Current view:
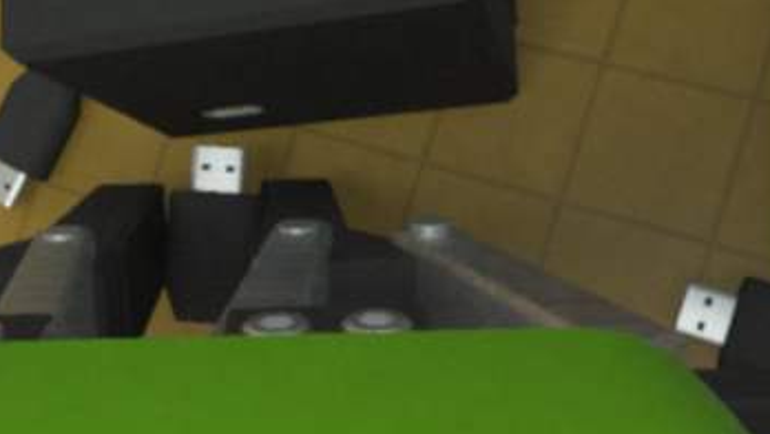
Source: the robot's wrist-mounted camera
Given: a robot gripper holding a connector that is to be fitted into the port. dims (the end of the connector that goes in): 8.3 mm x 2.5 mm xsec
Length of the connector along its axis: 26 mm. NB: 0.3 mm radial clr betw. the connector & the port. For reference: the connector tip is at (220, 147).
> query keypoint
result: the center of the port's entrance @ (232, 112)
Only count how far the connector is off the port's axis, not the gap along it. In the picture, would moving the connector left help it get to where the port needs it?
No

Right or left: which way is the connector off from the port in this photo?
It's off to the left.

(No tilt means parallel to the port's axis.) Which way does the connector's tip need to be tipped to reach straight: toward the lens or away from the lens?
Away from the lens, by 5°.

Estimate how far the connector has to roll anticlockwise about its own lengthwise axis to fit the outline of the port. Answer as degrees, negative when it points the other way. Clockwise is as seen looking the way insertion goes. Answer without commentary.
+19

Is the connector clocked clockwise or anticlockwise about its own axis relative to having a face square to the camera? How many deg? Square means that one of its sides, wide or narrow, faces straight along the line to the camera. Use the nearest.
anticlockwise, 3°

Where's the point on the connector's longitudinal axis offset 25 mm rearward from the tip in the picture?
(208, 313)

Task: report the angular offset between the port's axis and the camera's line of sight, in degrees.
75°

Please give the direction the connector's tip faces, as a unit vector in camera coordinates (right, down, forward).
[0.07, -0.99, 0.08]

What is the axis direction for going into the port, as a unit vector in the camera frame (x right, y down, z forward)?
[-0.03, -0.99, 0.16]

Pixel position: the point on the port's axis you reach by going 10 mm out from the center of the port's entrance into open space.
(234, 174)

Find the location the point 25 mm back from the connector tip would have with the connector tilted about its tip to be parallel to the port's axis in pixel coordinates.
(224, 313)

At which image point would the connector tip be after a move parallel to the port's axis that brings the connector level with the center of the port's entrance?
(219, 104)
